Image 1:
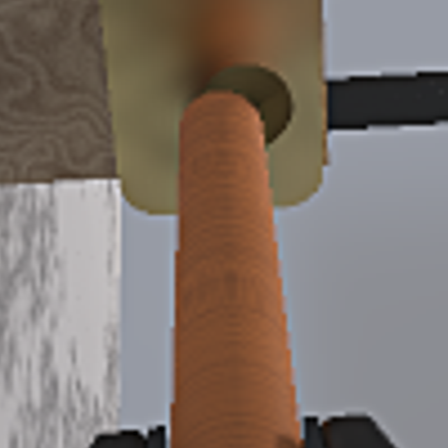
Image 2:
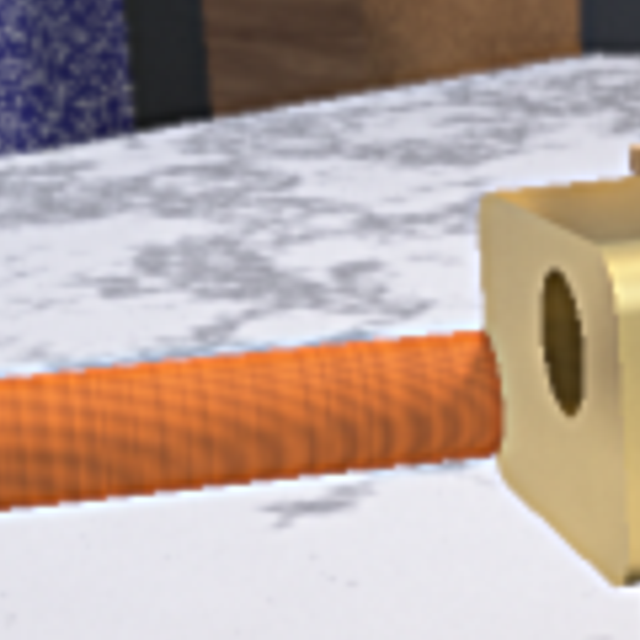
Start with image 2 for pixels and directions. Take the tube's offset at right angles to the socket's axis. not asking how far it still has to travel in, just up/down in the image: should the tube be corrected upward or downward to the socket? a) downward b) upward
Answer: b

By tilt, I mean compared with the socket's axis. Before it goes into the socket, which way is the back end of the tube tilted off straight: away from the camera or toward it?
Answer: The back end is tilted 2° away from the camera.

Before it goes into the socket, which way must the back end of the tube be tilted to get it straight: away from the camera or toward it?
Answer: The back end must be tilted 2° toward the camera.
